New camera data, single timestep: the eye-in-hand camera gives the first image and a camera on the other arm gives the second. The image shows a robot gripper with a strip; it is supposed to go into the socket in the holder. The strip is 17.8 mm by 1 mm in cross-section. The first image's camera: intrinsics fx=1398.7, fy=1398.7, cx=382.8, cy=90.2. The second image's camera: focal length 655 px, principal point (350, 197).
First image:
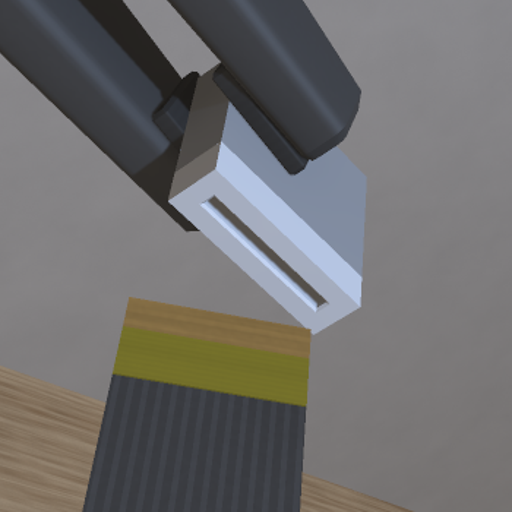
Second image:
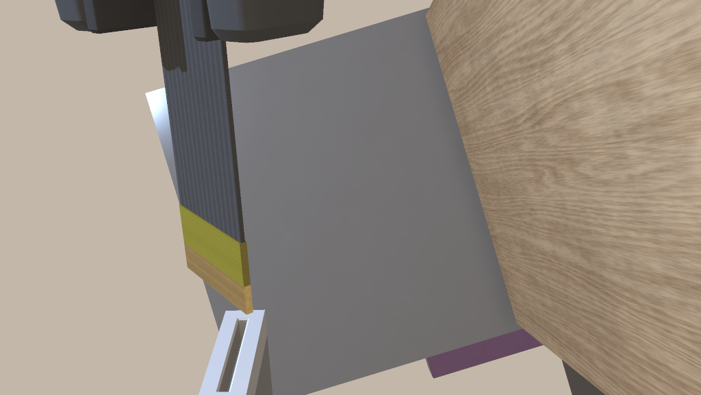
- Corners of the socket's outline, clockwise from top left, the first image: (203, 204), (213, 198), (326, 303), (316, 309)
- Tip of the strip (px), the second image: (217, 288)
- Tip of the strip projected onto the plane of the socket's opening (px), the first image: (235, 225)
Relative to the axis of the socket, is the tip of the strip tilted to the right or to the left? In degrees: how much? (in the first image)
Left, 1.4 deg
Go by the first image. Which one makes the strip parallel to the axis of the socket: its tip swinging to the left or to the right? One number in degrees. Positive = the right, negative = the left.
1.4
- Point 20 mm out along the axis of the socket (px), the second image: (220, 234)
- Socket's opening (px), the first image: (266, 255)
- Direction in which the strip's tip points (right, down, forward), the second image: [0.03, 0.94, 0.35]
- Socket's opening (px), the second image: (234, 351)
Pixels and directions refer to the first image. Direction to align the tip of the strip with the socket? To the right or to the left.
Right
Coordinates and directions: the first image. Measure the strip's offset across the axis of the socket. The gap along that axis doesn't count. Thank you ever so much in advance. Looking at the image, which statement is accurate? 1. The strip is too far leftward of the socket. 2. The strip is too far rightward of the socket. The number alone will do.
1
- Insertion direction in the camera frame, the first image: [0.02, -0.54, 0.84]
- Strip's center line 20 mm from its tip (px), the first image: (197, 479)
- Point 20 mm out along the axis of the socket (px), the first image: (247, 390)
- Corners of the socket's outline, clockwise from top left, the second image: (238, 318), (247, 318), (228, 390), (218, 390)
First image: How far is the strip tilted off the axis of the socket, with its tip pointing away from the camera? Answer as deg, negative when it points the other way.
-1.0
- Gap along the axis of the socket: 14.1 mm
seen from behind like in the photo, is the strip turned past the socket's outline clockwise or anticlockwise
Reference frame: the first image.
anticlockwise
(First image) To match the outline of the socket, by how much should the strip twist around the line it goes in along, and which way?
Clockwise, 37.7°.
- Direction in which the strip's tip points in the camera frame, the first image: [0.00, -0.56, 0.83]
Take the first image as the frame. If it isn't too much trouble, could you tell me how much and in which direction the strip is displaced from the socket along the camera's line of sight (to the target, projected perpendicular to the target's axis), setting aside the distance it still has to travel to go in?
3.4 mm toward the camera
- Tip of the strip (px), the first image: (220, 316)
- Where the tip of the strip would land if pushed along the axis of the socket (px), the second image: (228, 372)
